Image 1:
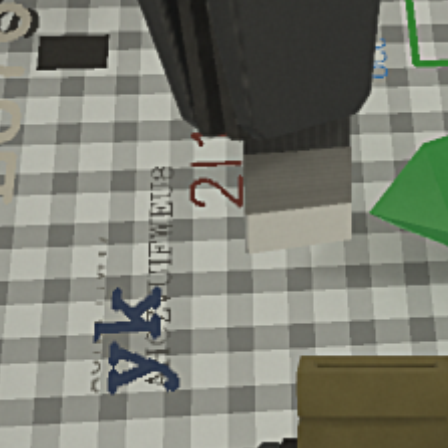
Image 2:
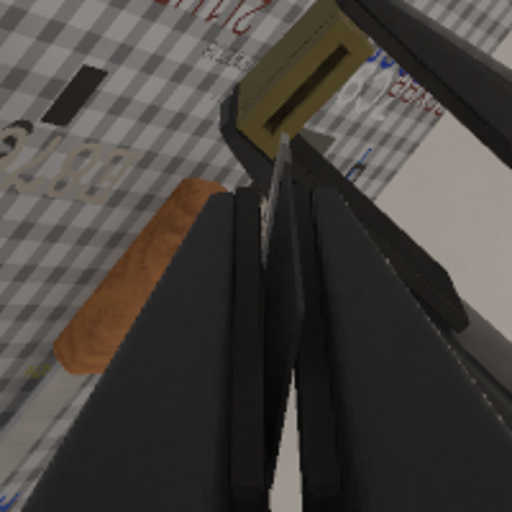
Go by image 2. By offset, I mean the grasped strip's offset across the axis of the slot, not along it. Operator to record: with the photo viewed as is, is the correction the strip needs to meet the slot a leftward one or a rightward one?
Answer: Rightward
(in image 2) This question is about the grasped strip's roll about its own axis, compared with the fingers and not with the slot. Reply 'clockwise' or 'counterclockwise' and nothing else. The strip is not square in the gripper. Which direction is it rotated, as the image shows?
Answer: clockwise
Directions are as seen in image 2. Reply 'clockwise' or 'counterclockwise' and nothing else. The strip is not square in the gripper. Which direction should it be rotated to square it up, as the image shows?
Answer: counterclockwise
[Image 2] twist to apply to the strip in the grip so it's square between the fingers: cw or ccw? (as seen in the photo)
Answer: ccw
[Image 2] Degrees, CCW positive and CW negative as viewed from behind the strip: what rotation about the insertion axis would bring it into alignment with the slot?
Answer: -33°
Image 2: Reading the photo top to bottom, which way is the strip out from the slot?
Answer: Toward the bottom
